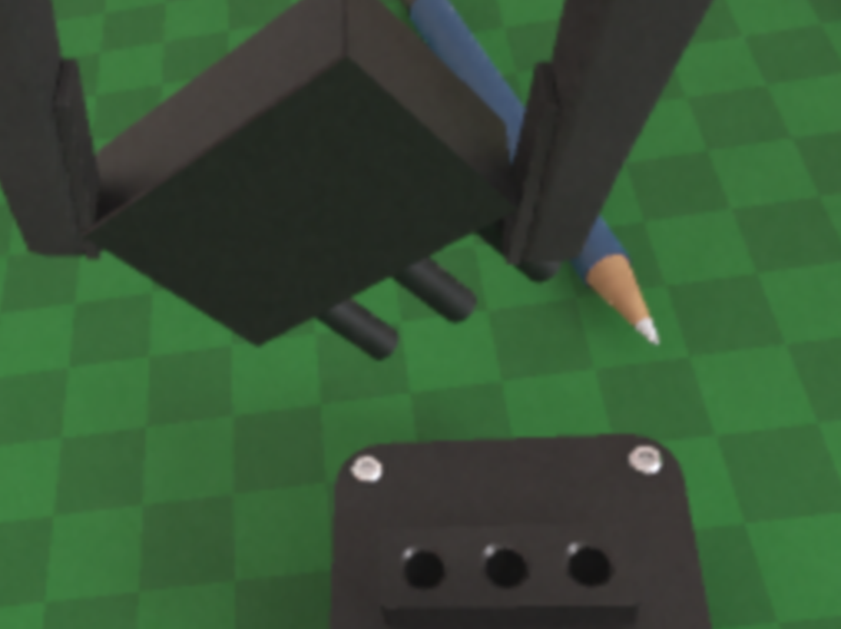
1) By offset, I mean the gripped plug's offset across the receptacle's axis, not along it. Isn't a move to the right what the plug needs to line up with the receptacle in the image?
Yes

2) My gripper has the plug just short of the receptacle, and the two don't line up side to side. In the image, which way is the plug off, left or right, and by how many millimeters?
Left, 3.6 mm

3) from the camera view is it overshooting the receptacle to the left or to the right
to the left

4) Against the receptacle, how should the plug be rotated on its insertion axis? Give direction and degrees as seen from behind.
Clockwise 2°

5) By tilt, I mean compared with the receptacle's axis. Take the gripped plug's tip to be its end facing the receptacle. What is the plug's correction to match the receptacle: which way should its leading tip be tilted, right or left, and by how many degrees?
Left, 33 degrees

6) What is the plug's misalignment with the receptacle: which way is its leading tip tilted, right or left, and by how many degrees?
Right, 33 degrees

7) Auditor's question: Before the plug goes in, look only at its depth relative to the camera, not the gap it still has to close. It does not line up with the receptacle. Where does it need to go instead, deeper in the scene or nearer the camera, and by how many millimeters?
Nearer the camera, 12.2 mm

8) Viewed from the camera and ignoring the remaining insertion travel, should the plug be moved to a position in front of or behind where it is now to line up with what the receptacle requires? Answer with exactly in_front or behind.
in_front

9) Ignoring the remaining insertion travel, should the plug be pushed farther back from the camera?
No.
